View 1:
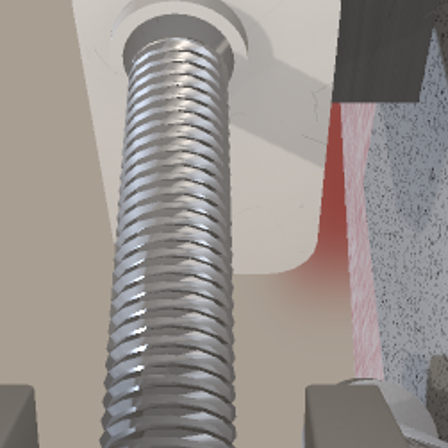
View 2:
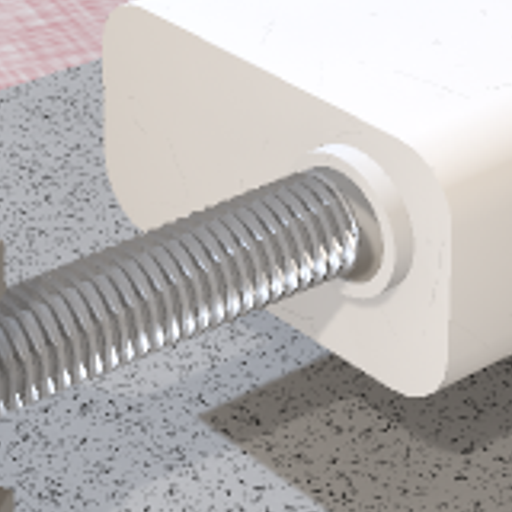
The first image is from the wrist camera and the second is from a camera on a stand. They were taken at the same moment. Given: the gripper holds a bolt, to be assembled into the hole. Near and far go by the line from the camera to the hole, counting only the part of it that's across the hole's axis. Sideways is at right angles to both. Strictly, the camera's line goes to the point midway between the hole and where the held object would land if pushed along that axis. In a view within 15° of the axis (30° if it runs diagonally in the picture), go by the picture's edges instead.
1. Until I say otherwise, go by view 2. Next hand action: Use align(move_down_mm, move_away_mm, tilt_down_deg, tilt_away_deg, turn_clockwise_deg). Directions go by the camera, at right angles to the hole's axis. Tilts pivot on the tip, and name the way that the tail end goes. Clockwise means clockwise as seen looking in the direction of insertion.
align(1.2, -1.3, 1, -4, 0)
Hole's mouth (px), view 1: (178, 62)
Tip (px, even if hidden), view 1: (178, 73)
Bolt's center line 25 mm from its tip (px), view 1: (175, 193)
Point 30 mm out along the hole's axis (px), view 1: (168, 200)
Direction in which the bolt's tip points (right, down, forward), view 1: [-0.03, -0.81, 0.58]
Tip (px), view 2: (326, 220)
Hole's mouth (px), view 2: (338, 224)
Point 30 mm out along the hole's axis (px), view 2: (177, 294)
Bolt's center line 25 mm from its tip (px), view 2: (186, 277)
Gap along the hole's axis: 0.6 mm
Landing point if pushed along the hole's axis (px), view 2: (329, 219)
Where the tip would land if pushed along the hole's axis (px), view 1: (178, 71)
